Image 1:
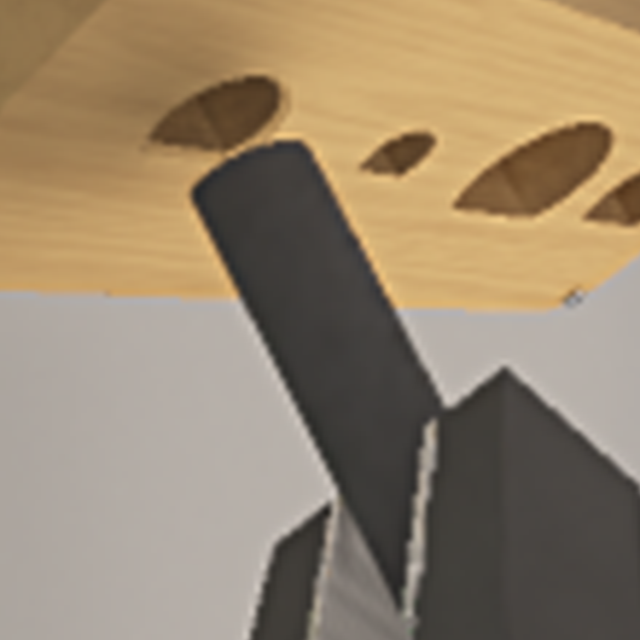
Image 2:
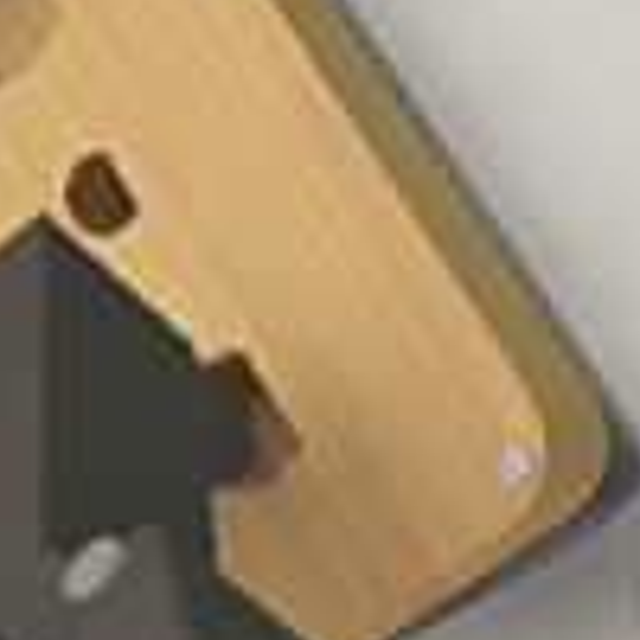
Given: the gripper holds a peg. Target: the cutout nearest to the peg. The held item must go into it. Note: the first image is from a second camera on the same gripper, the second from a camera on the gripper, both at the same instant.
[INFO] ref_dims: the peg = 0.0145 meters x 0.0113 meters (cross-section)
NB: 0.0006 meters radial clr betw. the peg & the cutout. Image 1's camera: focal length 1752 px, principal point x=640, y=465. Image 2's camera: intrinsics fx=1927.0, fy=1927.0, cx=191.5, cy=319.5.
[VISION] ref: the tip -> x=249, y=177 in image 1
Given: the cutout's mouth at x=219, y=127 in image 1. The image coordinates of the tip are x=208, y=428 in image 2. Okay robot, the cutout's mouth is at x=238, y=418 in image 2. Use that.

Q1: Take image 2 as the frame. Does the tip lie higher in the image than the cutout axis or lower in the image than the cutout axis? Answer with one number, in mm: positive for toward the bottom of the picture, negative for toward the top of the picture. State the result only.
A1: 1.0
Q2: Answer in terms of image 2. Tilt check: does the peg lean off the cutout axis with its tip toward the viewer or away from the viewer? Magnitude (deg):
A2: Away, 2°
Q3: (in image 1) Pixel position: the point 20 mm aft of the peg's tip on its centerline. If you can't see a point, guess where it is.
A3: x=333, y=340
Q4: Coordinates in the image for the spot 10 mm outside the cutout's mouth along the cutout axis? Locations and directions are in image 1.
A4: x=261, y=203
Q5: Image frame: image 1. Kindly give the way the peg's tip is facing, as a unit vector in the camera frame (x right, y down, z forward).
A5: [-0.47, -0.87, 0.14]
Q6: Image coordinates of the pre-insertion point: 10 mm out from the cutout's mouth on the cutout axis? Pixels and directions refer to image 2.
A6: x=199, y=419
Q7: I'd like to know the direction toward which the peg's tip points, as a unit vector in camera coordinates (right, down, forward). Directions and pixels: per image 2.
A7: [0.44, 0.10, 0.90]
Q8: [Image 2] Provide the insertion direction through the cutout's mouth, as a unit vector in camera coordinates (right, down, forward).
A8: [0.46, 0.03, 0.89]
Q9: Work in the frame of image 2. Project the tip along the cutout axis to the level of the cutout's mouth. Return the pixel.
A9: x=236, y=426
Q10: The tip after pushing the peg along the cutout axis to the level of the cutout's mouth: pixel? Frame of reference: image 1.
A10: x=219, y=122
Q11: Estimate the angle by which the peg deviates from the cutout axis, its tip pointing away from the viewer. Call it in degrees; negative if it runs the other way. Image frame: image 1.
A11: -4
